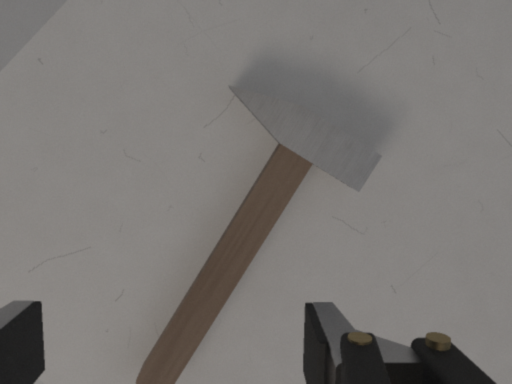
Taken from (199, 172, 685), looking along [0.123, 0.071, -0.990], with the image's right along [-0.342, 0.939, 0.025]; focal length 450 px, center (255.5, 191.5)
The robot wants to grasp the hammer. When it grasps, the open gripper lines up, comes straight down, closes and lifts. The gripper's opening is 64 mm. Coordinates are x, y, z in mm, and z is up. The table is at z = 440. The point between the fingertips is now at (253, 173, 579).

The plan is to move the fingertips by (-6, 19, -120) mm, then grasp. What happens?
The fingers miss it, and close on air.

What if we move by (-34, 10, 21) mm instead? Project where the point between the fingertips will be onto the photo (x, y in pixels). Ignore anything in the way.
(264, 245)
